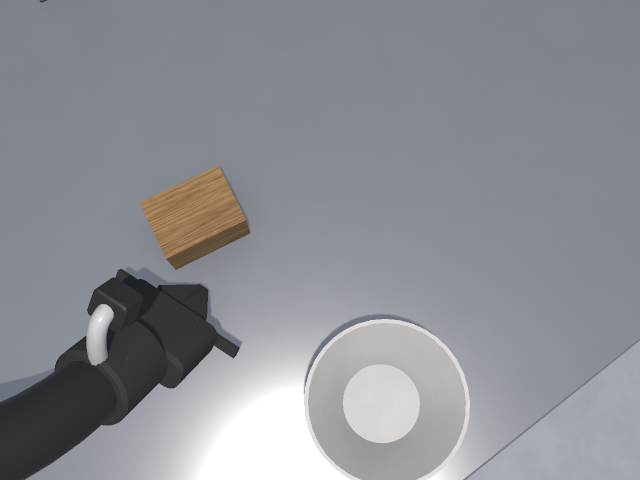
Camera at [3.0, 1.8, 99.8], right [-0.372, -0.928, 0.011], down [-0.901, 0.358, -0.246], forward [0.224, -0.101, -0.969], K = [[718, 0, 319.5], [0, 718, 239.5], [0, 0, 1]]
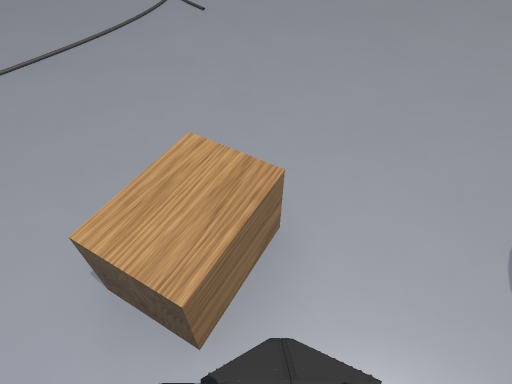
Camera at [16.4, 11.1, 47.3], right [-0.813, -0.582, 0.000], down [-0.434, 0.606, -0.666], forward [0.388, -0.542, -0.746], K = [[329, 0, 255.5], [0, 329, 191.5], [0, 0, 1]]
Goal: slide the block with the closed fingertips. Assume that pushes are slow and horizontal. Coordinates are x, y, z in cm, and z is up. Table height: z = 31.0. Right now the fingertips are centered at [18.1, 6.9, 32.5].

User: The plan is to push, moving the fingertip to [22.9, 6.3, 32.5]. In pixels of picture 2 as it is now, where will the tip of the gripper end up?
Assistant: [206, 276]

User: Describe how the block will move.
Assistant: It slides, and turns clockwise by about 20° (seen from above).
